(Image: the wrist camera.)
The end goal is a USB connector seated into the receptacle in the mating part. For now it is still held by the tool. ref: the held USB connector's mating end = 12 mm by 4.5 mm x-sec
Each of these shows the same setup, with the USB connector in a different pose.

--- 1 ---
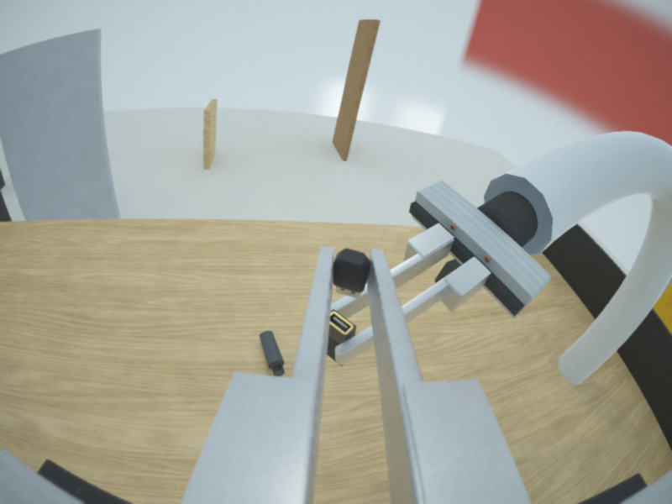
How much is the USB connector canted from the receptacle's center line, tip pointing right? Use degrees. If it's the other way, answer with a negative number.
0.1

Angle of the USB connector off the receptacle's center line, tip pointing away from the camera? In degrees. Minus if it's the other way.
11.8

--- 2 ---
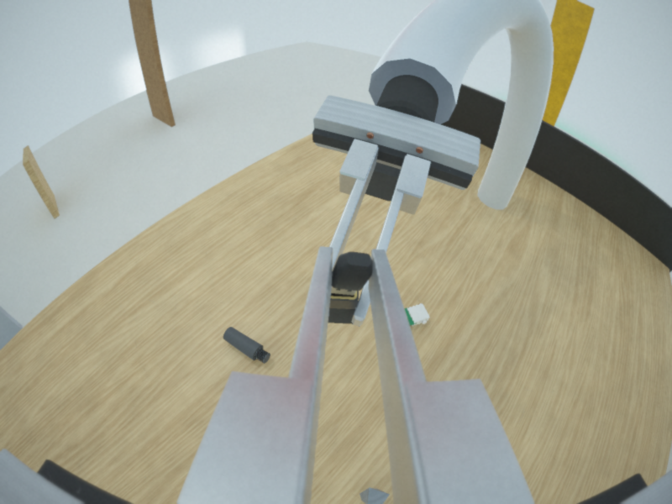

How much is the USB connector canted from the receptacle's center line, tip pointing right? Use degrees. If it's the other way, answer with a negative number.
-9.5

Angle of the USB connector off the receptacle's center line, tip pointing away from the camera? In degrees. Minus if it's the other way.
0.2

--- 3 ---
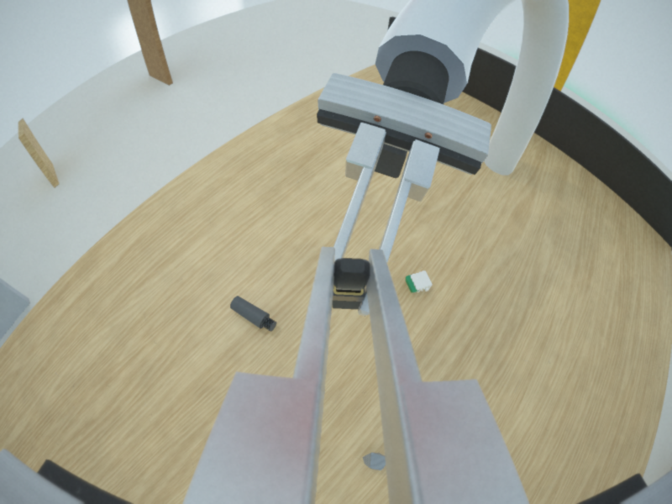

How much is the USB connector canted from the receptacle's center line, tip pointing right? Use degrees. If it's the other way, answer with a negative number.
0.1

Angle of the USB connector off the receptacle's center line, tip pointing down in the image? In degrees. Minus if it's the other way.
0.1

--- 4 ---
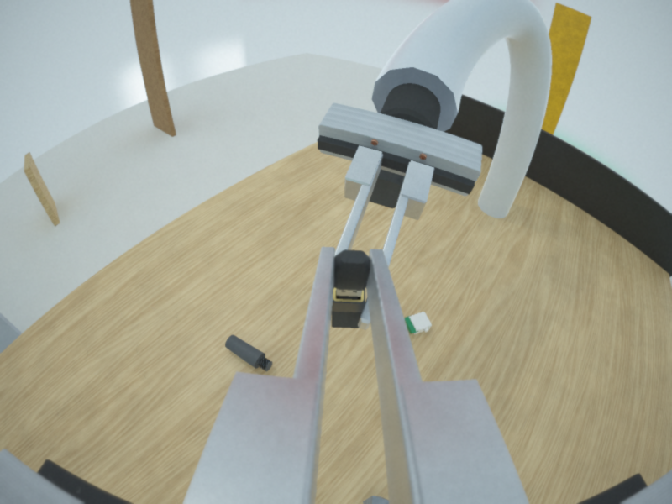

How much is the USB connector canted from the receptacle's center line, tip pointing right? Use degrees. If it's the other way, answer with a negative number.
0.0

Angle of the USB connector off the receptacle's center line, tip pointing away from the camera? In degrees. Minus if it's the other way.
0.0

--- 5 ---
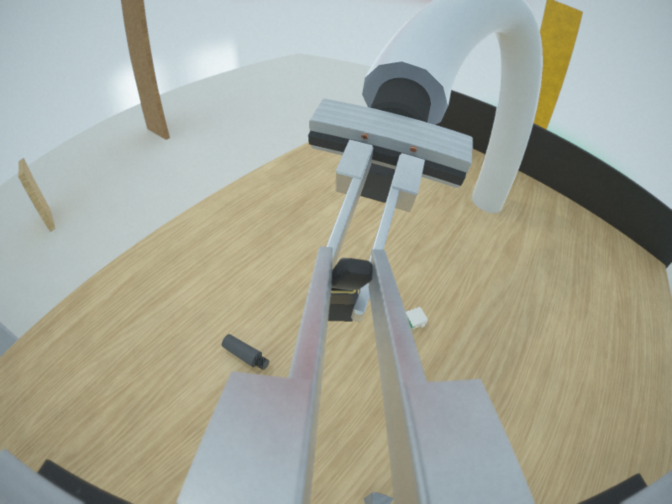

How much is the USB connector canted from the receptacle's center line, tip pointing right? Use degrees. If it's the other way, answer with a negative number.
-10.9

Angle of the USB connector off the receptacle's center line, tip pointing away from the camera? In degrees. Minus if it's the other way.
11.7

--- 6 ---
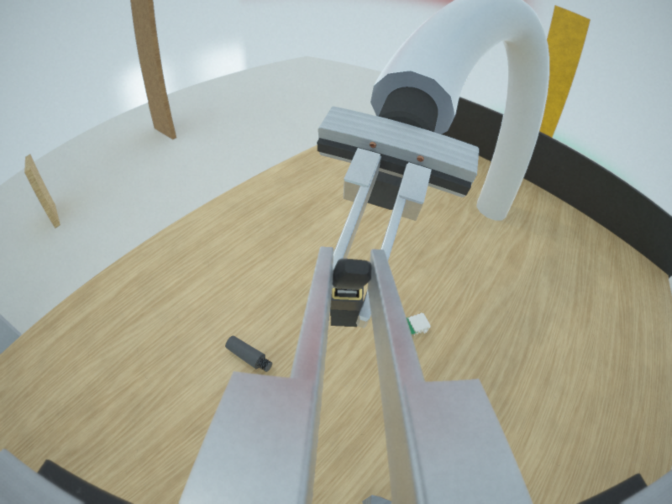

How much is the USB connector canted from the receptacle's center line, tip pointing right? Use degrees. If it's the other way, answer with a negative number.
-7.4

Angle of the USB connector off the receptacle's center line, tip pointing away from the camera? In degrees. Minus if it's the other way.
12.7

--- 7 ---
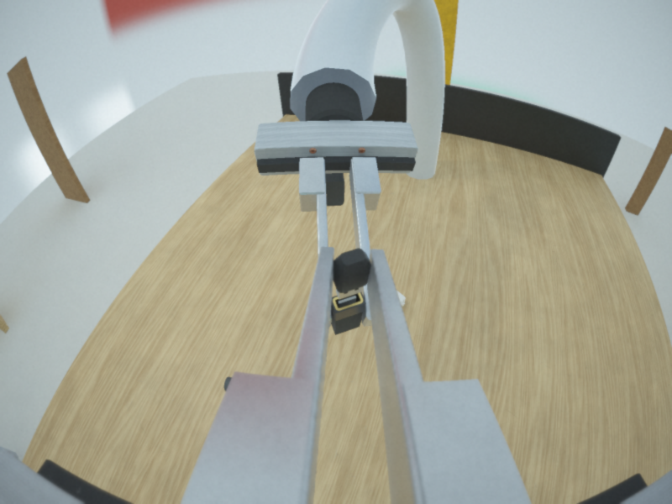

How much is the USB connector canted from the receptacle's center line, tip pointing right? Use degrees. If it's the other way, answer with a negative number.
0.2

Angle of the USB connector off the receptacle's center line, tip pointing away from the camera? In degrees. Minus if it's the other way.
0.0

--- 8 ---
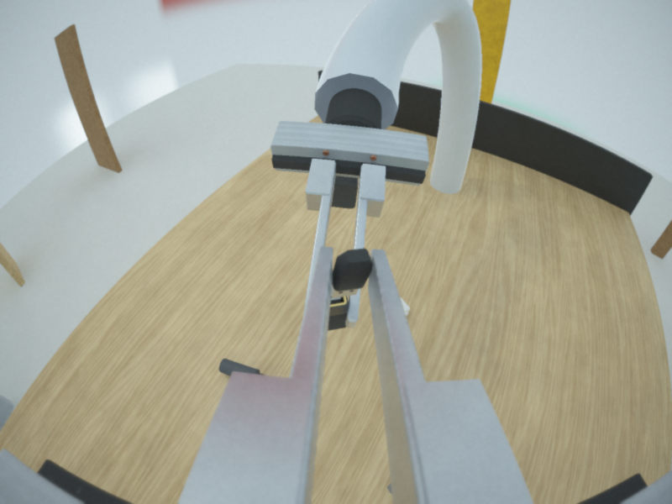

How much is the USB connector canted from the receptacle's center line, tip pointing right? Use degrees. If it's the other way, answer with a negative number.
-7.6

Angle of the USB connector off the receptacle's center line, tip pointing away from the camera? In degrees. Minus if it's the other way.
-2.0
